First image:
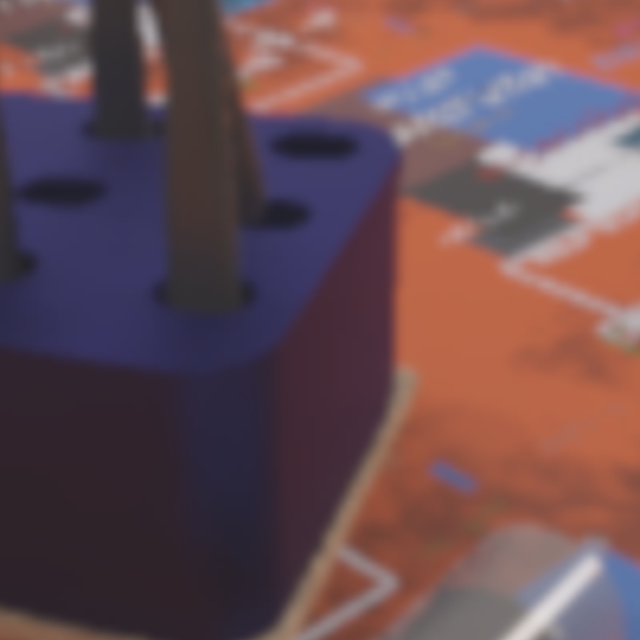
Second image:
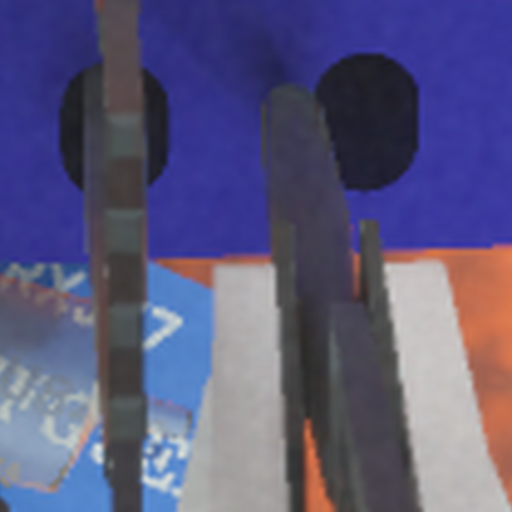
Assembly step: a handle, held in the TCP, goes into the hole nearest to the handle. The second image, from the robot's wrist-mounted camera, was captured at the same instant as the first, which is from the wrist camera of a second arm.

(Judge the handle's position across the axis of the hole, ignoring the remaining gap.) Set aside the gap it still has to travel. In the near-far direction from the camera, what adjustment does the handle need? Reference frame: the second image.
Move it farther from the camera.
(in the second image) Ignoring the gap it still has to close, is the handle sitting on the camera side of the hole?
Yes
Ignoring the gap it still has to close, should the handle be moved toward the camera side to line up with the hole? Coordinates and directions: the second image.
No
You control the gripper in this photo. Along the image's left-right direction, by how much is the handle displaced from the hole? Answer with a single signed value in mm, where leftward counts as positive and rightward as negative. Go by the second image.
+7.4 mm
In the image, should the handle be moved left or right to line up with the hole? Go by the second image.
Right
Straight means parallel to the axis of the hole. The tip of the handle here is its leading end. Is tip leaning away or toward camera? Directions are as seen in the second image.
away
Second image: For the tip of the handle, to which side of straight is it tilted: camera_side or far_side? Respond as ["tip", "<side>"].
["tip", "far_side"]
